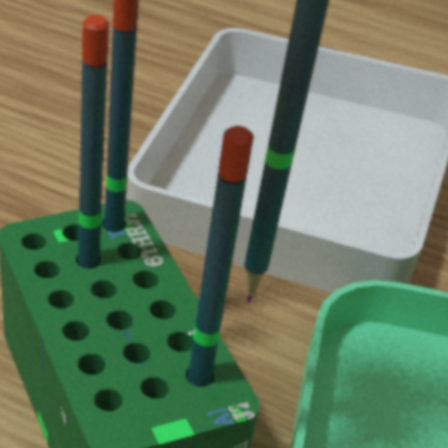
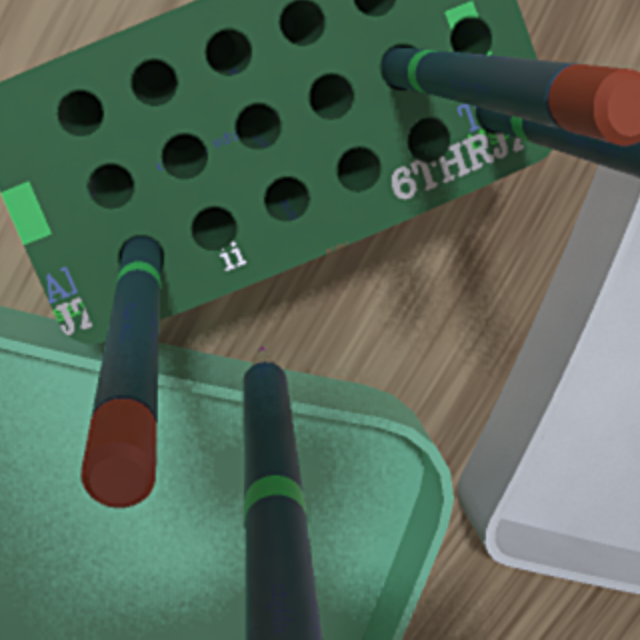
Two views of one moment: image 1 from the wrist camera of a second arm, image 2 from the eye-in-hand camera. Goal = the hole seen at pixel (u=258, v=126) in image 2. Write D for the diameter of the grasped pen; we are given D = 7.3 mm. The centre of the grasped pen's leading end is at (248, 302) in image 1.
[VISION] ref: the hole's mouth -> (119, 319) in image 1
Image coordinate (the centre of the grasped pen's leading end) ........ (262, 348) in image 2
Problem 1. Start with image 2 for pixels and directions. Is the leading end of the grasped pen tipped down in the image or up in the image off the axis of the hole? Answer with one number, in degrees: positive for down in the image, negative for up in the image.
0

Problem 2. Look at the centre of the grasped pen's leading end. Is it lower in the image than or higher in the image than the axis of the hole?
Lower

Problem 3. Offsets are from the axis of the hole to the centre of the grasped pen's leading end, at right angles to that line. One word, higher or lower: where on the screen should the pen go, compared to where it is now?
higher
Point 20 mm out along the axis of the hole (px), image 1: (122, 273)
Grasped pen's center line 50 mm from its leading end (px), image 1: (274, 180)
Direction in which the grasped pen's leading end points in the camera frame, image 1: [0.00, 0.63, 0.78]
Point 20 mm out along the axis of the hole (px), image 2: (270, 139)
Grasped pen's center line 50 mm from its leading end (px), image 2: (272, 475)
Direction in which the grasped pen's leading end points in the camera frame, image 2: [0.07, -0.12, 0.99]
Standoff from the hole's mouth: 10 mm
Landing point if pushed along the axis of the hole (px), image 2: (257, 331)
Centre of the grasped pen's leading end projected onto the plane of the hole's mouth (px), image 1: (244, 324)
